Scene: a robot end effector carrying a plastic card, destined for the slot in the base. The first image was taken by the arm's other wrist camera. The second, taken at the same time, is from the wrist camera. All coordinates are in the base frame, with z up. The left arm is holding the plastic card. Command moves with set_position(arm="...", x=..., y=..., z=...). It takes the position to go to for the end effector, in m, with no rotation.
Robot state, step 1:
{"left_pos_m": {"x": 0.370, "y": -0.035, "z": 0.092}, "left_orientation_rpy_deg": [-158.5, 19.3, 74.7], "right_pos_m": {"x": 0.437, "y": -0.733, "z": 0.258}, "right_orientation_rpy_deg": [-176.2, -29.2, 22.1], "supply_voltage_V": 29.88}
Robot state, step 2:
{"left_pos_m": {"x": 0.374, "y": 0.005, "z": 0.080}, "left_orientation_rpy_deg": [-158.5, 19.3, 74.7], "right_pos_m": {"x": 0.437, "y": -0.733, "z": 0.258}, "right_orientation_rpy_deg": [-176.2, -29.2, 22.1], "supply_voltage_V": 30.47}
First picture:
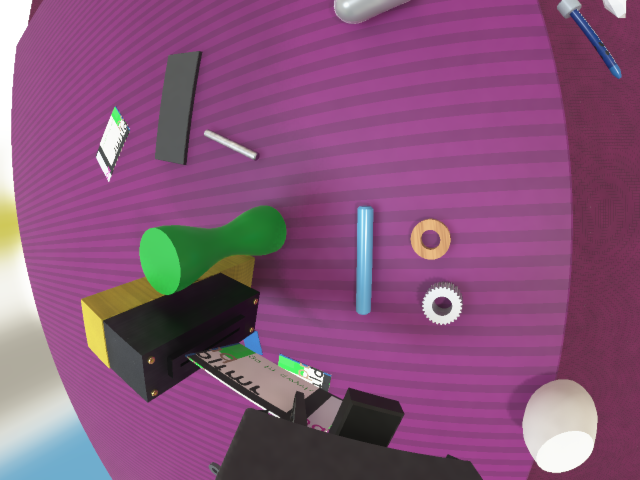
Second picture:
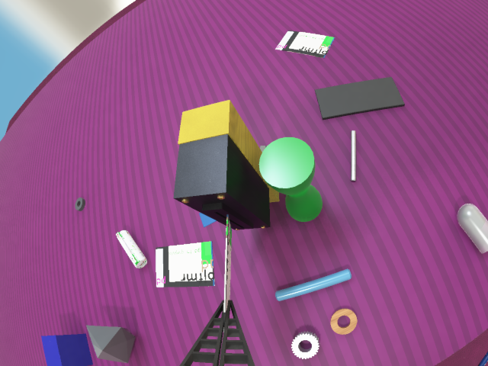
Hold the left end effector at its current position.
set_position(arm="left", x=0.374, y=0.005, z=0.080)

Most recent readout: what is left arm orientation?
[-158.5, 19.3, 74.7]

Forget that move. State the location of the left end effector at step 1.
{"x": 0.370, "y": -0.035, "z": 0.092}
